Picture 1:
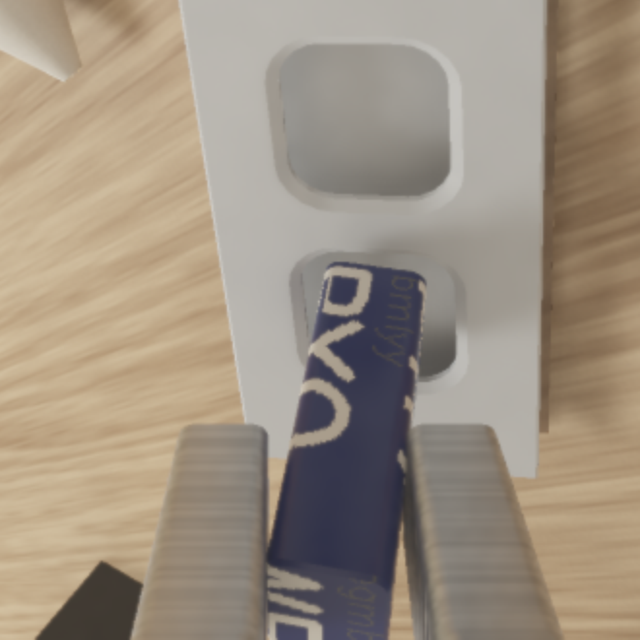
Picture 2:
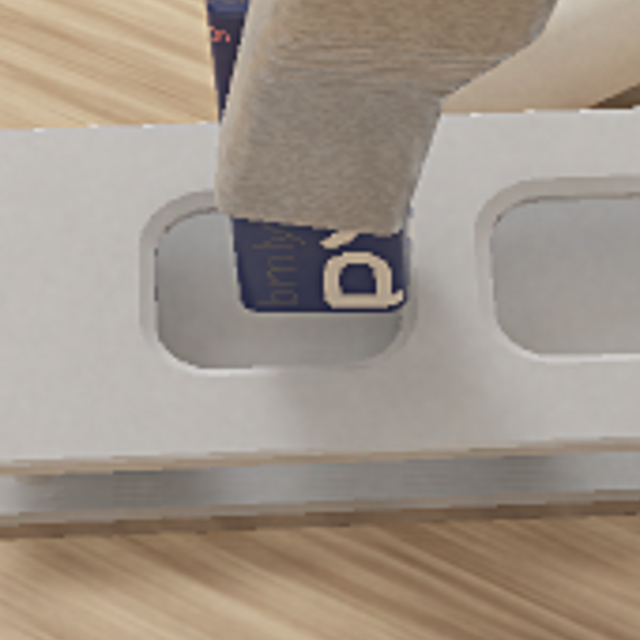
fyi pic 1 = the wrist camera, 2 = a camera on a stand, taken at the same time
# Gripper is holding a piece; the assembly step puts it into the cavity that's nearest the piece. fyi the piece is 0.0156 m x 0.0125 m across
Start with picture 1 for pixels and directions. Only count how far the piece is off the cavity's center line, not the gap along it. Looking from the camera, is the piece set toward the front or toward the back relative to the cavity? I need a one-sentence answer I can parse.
It is set toward the front.

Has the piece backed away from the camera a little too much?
No

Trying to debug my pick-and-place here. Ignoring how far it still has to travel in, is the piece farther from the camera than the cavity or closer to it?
Closer

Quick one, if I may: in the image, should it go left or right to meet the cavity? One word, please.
right

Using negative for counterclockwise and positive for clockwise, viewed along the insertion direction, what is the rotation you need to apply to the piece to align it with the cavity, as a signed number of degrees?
-5°

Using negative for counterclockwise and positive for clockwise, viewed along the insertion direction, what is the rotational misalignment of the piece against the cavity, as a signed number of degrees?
+5°

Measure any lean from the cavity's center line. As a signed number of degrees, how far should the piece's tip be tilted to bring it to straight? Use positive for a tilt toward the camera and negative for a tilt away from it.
-3°
